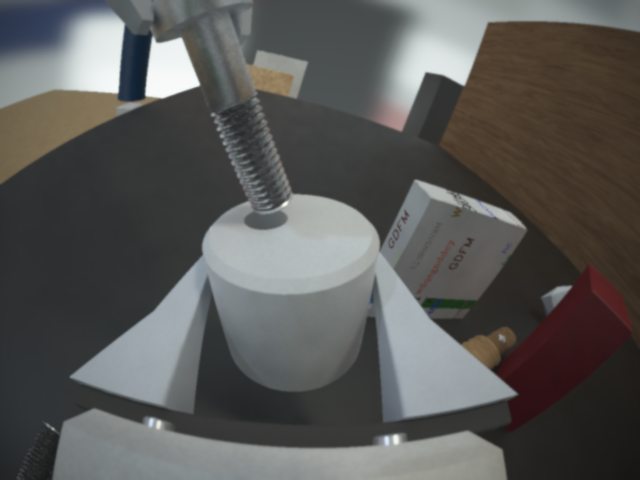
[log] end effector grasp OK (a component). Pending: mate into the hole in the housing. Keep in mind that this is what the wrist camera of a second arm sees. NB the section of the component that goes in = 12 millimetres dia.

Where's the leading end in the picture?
(272, 202)
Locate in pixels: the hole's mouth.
(265, 218)
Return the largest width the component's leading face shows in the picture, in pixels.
42 px
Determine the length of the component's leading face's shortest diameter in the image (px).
20 px
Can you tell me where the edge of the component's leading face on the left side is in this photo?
(253, 208)
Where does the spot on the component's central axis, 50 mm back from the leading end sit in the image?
(203, 22)
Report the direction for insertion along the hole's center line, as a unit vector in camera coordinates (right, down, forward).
[-0.03, 0.85, 0.52]
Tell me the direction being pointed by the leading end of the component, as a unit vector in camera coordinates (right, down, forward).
[0.25, 0.75, 0.62]
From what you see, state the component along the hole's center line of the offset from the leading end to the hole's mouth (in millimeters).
4.0 mm
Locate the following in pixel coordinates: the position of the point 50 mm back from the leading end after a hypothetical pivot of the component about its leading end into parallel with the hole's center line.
(270, 11)
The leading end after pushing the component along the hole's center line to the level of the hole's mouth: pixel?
(273, 215)
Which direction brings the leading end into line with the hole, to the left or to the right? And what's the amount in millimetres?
left, 2.3 mm
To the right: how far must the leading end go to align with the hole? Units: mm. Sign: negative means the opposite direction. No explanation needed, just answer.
-2.3
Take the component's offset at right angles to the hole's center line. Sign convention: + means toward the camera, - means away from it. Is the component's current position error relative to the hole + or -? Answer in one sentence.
The error is -.
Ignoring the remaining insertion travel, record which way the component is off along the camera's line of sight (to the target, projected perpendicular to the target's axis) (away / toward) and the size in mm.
Away, 1.8 mm
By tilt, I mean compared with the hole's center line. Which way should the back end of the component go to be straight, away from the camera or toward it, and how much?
Away from the camera, 5.4 degrees.
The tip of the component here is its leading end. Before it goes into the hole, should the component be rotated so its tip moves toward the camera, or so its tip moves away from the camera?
It should be rotated so its tip moves toward the camera.
